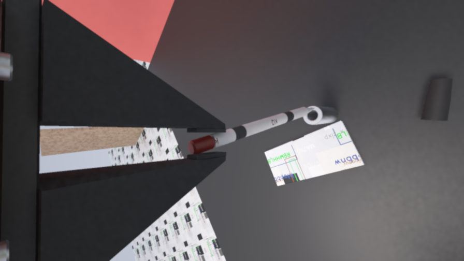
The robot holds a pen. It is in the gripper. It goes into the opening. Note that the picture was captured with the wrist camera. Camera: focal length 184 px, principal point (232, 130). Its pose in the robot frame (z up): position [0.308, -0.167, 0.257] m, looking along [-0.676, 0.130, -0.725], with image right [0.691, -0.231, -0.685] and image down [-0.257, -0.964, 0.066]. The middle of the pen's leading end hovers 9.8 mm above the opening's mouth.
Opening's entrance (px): (312, 115)
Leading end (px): (314, 108)
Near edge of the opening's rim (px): (317, 115)
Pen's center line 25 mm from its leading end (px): (300, 112)
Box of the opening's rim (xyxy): [307, 110, 317, 120]
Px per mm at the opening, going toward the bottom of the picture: 1.0
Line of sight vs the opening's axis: 19.7°
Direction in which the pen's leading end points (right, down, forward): [0.76, -0.23, 0.61]
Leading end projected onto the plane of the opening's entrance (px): (317, 108)
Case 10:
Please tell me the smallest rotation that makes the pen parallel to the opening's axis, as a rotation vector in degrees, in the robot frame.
[-7, 10, 0]
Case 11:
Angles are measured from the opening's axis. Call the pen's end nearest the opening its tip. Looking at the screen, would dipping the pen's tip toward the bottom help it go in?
Yes
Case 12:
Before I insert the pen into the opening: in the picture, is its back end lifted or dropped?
Dropped
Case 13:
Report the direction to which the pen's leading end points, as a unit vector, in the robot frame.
[0.18, 0.13, -0.98]
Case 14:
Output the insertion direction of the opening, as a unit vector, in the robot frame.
[0.00, 0.00, -1.00]
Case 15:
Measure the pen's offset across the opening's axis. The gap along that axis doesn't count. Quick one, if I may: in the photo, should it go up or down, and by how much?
Down, 7.4 mm
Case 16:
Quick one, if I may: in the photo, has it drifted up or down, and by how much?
Up, 7.4 mm
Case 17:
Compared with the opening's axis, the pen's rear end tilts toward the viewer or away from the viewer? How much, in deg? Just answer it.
7.0° away
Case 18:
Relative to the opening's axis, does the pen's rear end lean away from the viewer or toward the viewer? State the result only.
Away
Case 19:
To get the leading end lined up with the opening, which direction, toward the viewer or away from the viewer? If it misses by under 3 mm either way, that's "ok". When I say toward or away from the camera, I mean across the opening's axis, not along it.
Away
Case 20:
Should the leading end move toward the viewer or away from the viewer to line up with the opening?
Away
